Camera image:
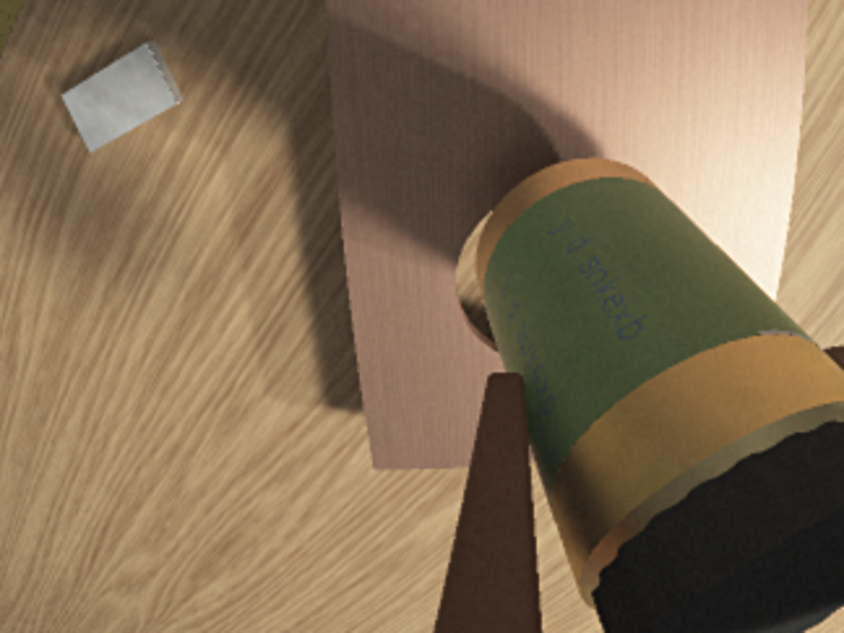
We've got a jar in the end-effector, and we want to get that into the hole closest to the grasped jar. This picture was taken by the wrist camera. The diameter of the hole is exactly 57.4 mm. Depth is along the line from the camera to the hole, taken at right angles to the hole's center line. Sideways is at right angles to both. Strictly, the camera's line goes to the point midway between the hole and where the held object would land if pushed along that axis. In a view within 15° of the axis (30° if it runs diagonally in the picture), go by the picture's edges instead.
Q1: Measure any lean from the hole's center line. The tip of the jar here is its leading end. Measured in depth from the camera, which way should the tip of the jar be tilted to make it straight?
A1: Away from the camera
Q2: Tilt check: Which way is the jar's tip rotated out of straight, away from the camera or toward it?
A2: The tip is rotated 7° toward the camera.
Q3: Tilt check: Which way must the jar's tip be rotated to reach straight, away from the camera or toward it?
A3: The tip must be rotated 7° away from the camera.
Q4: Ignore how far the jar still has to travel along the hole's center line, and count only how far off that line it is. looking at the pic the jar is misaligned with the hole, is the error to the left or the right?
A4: to the right
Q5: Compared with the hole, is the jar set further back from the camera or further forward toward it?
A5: Further forward
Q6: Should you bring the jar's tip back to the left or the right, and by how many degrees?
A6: The right, 3°
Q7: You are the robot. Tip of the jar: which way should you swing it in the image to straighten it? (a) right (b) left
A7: a
